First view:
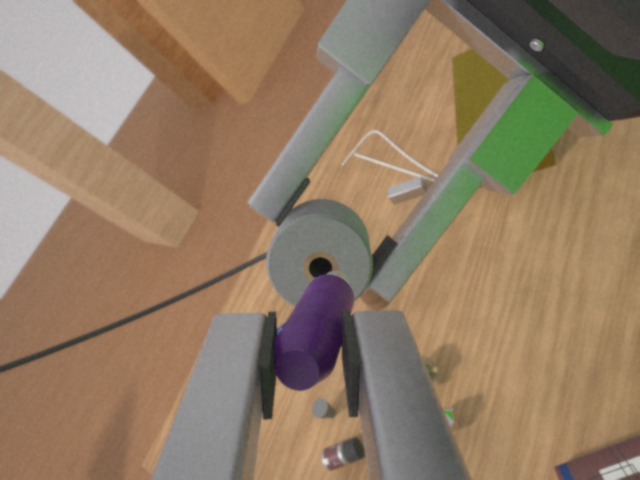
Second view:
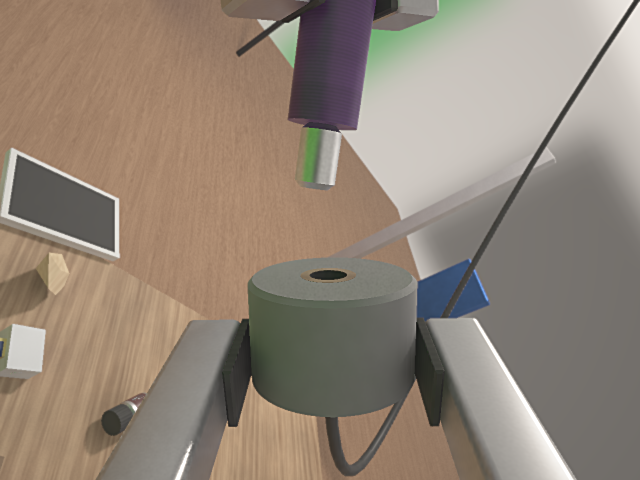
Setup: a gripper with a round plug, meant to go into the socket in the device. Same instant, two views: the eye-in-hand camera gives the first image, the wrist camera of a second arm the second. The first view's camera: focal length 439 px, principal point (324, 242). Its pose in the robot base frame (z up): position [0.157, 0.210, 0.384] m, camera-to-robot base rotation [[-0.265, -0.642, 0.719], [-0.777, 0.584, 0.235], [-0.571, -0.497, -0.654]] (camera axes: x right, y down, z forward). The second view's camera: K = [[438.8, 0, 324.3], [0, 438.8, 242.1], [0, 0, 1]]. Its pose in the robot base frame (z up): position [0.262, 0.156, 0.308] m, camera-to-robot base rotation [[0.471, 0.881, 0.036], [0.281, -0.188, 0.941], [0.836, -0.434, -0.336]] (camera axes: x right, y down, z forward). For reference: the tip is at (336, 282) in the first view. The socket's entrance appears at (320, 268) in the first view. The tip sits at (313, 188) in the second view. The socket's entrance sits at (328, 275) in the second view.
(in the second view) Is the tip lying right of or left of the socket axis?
left
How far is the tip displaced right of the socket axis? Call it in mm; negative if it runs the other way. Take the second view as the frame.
-3.2
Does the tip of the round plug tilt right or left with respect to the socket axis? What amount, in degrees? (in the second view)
9 deg left
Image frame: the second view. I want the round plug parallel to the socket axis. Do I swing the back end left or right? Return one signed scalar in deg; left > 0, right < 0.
9
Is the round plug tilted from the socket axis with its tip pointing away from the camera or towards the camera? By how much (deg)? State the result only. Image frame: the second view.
2 deg towards
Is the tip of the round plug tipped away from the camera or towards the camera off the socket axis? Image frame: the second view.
towards
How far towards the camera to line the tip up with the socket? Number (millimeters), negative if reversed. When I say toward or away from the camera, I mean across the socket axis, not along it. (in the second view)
-7.2
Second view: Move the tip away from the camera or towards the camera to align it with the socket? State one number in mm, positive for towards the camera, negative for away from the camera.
-7.2
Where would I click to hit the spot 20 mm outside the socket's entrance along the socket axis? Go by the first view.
(317, 290)
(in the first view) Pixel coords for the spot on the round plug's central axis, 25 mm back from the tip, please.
(323, 312)
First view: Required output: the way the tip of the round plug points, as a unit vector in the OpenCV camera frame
[0.18, -0.26, 0.95]
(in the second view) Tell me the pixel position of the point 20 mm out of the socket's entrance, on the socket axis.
(327, 194)
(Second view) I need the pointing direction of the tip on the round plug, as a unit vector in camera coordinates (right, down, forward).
[-0.14, 0.98, 0.16]
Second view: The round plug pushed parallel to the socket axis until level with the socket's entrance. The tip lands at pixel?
(315, 283)
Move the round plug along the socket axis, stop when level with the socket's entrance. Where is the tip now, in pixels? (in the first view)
(337, 258)
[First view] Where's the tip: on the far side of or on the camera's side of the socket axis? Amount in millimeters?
4.6 mm to the camera's side
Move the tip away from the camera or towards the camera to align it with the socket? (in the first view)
away
